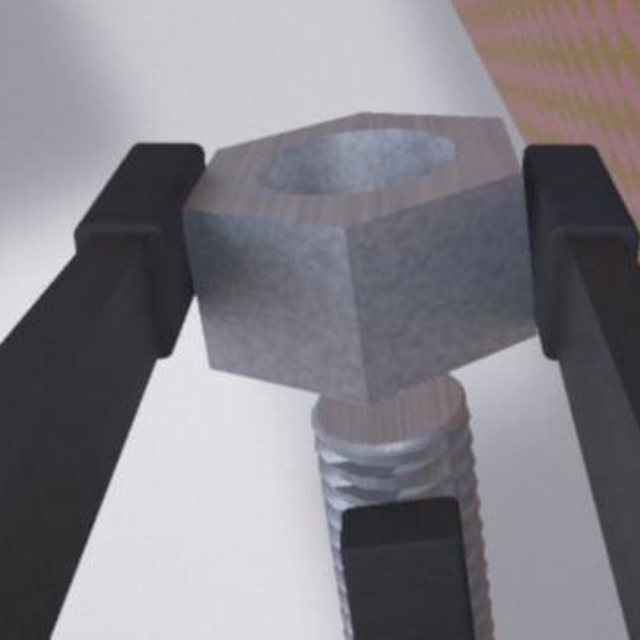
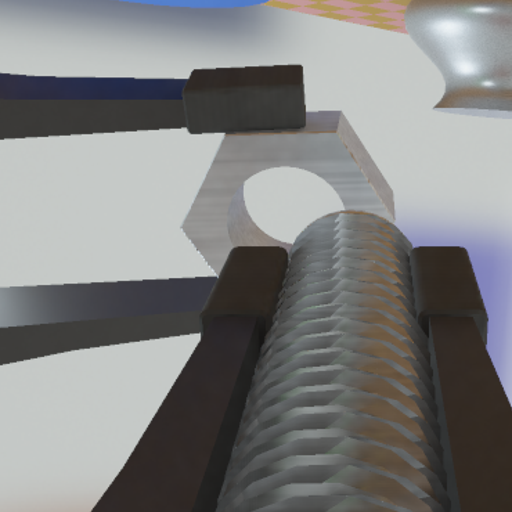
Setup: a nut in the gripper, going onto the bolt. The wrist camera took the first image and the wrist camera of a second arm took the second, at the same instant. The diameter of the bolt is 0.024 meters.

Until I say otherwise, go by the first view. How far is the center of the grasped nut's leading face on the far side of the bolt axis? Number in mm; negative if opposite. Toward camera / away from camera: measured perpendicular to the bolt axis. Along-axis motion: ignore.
-14
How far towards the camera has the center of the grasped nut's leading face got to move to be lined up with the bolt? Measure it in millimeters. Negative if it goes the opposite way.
-14
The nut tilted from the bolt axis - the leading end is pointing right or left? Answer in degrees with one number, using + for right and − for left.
0
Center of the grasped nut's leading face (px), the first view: (375, 310)
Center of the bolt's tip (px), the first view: (388, 400)
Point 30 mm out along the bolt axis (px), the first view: (362, 210)
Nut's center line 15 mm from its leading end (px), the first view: (360, 200)
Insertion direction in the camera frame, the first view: [0.12, 0.96, 0.25]
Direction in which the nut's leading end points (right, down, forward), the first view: [0.12, 0.96, 0.25]
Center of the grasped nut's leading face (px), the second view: (287, 224)
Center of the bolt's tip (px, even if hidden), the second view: (351, 269)
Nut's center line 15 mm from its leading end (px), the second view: (294, 201)
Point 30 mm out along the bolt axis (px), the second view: (355, 213)
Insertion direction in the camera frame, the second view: [0.00, 0.34, -0.94]
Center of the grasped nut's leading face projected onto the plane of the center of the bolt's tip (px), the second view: (274, 266)
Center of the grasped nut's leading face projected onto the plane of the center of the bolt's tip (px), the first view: (394, 456)
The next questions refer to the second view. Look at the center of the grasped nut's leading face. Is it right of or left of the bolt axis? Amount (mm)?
14 mm left
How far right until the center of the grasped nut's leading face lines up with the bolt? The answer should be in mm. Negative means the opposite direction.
14
